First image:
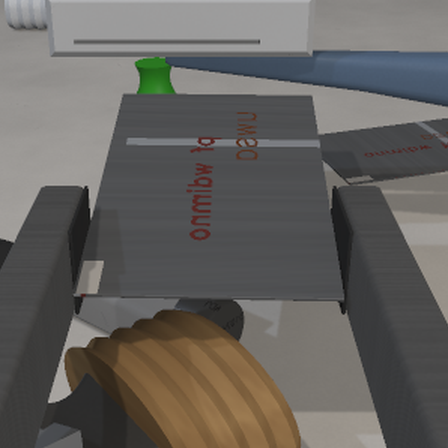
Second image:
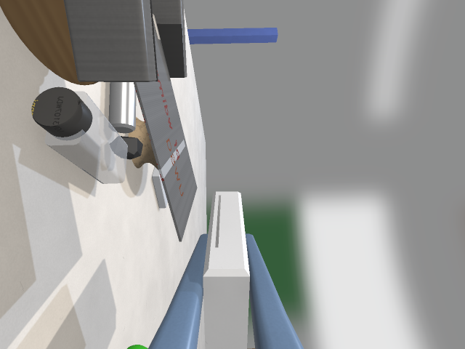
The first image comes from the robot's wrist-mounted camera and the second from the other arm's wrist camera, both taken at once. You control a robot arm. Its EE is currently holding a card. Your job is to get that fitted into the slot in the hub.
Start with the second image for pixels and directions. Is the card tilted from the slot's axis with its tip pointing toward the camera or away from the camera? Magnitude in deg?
toward, 3°
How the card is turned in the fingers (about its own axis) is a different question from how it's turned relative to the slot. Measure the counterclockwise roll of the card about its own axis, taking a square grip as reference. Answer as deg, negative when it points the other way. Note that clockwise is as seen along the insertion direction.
0
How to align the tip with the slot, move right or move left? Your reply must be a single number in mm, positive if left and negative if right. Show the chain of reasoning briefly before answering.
Tip at x=190, y=209, slot at x=218, y=216
Gap along the axis ≈ 11.8 mm
Pushed straight in, it lands at x=191, y=232
Its miss has a component of 27.7 px left
Scale that way ≈ 2.01 px/mm
Offset = 27.7 / 2.01 = 13.8 mm
=> -13.8
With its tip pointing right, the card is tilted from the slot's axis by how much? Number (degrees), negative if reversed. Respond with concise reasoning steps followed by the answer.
Tip at x=190, y=209
50 mm back along its center line: x=161, y=99
If it were straight, that would be at x=185, y=97
The difference has a component of 24.6 px left
At about 2.54 px/mm, that's 24.6 / 2.54 = 9.7 mm
Its tail end leans asin(9.7 / 50) = 11° that way, so its tip points right
=> 11
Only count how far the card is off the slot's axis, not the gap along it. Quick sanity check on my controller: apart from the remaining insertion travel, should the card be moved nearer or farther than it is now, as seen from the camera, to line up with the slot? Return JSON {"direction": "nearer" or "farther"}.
{"direction": "farther"}
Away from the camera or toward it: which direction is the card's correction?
Away from the camera.
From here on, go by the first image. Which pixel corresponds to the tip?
x=217, y=95
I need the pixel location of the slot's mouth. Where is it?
x=166, y=42
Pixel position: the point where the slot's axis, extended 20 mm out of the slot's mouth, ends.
x=163, y=58
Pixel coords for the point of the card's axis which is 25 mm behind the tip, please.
x=215, y=140
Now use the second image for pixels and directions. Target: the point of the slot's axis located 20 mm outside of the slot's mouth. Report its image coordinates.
x=218, y=181
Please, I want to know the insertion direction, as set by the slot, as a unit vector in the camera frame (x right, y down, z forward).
[-0.01, 0.94, 0.35]
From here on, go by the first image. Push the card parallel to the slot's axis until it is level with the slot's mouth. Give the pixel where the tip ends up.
x=217, y=84
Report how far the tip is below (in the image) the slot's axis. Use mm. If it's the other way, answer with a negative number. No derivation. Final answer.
12.6
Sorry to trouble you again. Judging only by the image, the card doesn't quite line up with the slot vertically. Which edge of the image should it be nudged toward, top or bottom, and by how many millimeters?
Top, 12.6 mm
